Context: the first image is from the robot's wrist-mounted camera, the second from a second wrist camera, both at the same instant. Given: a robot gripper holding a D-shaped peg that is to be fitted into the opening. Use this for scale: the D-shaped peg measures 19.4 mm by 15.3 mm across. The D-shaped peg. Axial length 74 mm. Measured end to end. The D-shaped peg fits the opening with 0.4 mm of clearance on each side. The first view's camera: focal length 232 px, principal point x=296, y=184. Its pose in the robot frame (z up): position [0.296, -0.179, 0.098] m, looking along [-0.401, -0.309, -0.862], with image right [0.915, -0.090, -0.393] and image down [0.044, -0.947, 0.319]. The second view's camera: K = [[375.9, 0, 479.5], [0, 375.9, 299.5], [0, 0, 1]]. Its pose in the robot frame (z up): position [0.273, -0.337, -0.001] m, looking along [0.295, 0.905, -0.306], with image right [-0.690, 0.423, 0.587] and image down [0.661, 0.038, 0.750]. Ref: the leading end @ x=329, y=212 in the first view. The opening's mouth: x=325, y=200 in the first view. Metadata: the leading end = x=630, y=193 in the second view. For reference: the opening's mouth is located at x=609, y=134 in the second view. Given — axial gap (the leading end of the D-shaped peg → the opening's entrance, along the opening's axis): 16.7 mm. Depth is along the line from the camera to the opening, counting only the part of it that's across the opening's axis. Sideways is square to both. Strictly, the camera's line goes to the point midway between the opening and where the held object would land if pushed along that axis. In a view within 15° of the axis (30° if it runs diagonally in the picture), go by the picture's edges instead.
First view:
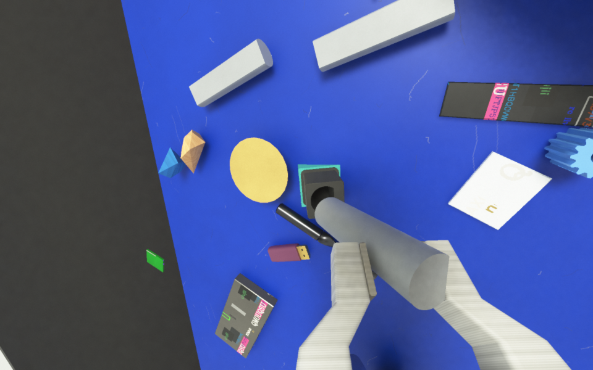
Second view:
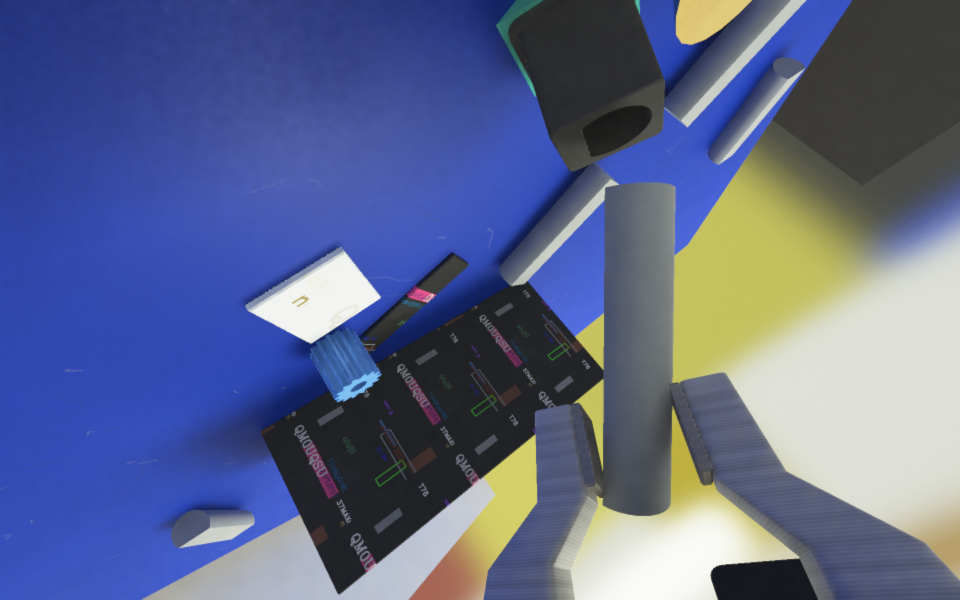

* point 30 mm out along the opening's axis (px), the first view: x=332, y=220
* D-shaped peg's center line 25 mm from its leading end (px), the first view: x=351, y=227
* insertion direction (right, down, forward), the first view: [-0.02, -0.31, 0.95]
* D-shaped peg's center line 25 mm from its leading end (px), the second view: x=629, y=296
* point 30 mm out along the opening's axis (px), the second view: x=648, y=245
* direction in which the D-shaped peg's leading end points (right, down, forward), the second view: [-0.01, -1.00, -0.05]
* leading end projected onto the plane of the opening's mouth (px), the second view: x=608, y=131
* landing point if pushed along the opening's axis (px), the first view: x=325, y=202
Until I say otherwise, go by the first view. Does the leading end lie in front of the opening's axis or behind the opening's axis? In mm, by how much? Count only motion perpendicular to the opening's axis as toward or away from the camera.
1.3 mm behind
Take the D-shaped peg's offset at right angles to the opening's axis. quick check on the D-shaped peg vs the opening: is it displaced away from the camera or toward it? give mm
away from the camera, 1.3 mm
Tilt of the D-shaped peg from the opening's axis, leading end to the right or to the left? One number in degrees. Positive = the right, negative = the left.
-18
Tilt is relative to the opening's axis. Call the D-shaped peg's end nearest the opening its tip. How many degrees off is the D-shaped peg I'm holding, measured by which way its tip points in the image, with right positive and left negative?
-18°
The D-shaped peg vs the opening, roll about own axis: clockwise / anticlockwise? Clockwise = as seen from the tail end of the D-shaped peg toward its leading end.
clockwise
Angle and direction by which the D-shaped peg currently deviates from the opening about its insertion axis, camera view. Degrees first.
4° clockwise
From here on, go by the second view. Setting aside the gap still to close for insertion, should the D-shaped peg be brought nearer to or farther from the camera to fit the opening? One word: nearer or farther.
farther
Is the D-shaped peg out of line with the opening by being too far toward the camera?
Yes
